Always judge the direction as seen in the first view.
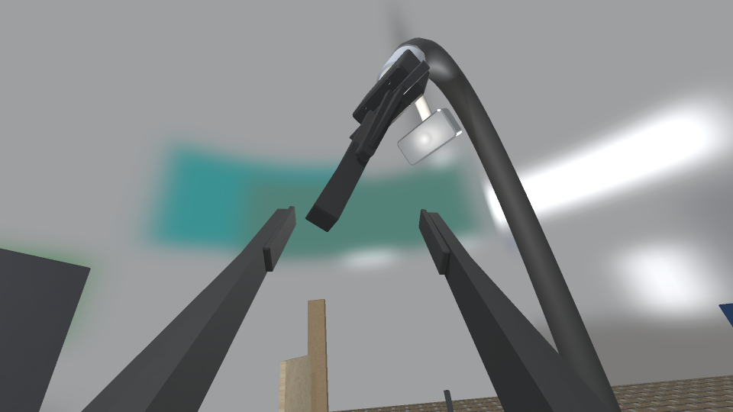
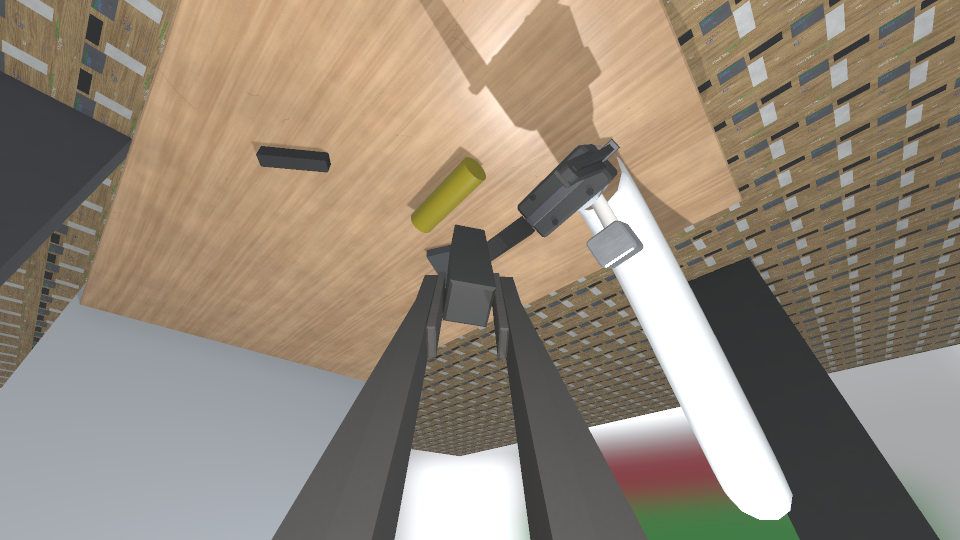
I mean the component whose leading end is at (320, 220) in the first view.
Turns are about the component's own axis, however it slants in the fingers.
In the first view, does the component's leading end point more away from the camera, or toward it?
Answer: Toward
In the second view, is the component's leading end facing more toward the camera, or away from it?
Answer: Away
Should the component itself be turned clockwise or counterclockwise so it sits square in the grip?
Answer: Clockwise
